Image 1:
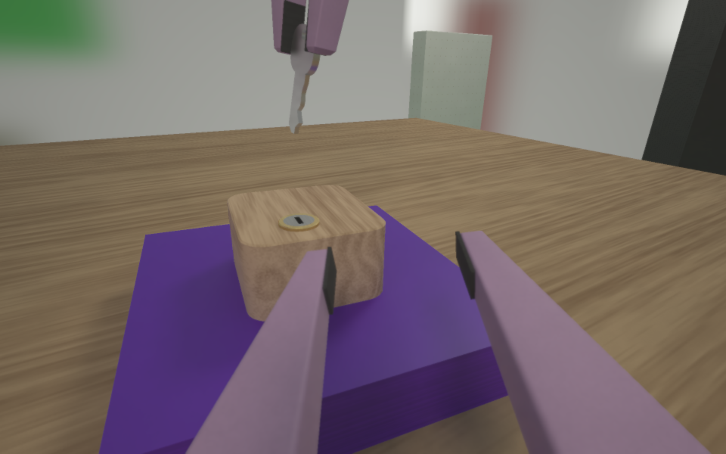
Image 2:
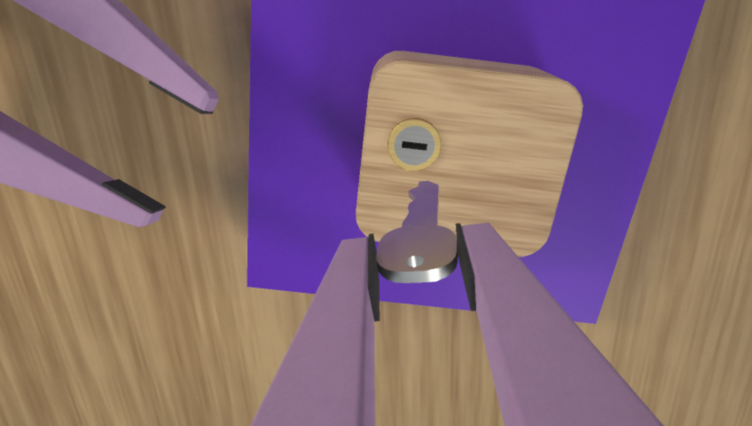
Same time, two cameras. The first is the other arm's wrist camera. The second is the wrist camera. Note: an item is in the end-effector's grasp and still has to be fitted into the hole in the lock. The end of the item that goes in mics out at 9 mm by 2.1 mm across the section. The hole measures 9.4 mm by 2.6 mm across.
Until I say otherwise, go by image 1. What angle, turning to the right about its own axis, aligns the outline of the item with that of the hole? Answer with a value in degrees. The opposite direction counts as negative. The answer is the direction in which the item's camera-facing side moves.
-14
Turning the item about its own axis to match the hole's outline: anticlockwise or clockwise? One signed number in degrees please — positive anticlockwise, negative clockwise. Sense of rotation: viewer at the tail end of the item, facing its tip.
-14
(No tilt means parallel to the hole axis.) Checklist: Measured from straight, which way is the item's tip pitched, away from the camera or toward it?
The tip is pitched 3° away from the camera.
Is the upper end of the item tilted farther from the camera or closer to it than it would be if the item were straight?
closer
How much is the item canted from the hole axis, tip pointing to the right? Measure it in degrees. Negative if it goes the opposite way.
-10
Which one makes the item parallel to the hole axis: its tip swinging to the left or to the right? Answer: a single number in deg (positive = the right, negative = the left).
+10
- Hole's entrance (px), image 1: [298, 220]
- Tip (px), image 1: [294, 133]
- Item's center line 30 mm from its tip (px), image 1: [304, 61]
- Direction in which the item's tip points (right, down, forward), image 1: [-0.20, 0.90, 0.40]
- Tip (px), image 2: [423, 184]
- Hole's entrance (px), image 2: [414, 145]
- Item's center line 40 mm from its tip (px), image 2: [415, 267]
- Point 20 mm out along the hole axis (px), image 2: [417, 161]
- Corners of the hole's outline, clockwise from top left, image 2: [402, 140], [427, 143], [426, 150], [401, 147]
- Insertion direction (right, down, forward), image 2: [0.02, -0.39, 0.92]
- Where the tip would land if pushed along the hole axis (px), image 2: [416, 146]
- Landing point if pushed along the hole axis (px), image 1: [299, 219]
